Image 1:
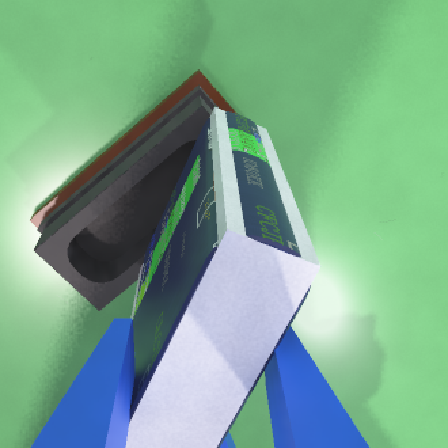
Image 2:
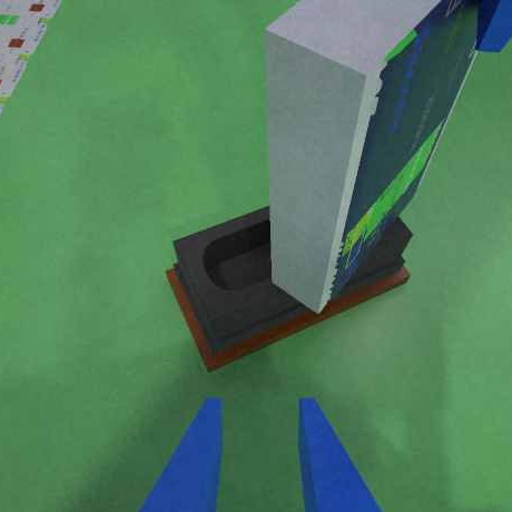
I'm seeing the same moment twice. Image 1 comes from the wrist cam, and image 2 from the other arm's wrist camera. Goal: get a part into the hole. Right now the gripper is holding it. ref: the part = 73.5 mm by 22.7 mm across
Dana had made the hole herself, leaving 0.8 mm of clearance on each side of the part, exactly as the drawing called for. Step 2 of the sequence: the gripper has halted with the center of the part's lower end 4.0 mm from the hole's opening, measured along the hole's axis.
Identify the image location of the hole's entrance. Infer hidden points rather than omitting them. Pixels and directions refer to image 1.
[148, 213]
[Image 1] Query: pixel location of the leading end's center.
[201, 200]
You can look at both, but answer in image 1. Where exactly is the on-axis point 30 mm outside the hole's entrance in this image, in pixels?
[144, 248]
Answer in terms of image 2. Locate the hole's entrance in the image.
[294, 237]
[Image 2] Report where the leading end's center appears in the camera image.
[350, 229]
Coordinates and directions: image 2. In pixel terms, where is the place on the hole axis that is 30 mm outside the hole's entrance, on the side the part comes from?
[302, 187]
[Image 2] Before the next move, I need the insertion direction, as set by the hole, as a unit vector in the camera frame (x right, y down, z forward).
[-0.03, 0.50, 0.86]
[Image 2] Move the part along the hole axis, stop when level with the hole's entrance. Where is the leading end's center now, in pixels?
[348, 235]
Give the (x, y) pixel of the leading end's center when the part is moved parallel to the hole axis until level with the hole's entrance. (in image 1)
[200, 196]
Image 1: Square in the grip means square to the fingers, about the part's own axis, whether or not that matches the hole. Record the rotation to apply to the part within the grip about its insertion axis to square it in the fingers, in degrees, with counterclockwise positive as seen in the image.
+24°
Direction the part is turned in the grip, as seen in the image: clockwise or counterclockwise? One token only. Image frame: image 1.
clockwise
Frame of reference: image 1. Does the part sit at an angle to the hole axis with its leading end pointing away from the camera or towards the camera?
Towards
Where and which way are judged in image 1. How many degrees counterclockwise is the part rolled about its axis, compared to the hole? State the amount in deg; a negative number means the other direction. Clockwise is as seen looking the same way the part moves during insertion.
26
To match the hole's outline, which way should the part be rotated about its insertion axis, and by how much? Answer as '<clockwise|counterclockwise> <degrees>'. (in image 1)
clockwise 26
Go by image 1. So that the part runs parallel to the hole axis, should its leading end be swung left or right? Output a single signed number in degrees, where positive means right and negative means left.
-3
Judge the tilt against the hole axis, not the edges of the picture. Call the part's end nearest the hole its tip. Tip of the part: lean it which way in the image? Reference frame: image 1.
Left
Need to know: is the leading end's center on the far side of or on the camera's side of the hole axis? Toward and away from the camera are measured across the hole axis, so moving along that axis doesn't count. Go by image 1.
Camera's side
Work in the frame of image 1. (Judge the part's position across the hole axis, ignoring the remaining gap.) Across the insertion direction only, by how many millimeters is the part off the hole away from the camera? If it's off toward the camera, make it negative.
-6.5 mm
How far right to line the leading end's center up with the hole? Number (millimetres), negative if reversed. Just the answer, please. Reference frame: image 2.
-20.5
